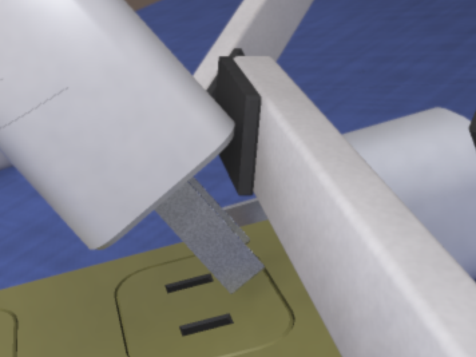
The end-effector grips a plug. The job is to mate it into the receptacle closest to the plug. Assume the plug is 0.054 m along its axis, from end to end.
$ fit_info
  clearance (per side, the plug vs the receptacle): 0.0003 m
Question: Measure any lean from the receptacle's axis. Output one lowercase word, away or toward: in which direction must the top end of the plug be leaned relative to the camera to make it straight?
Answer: toward

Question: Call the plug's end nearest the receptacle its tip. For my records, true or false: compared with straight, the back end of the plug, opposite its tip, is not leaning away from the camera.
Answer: False

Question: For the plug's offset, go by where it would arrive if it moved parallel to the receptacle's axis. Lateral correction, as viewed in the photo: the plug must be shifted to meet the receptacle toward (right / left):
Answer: Left

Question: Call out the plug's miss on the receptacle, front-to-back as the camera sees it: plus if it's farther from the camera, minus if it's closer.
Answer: +2.0 mm

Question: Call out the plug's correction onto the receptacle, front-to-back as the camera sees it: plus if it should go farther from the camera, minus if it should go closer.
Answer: -2.0 mm

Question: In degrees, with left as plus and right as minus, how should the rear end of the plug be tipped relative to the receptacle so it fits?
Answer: -28°
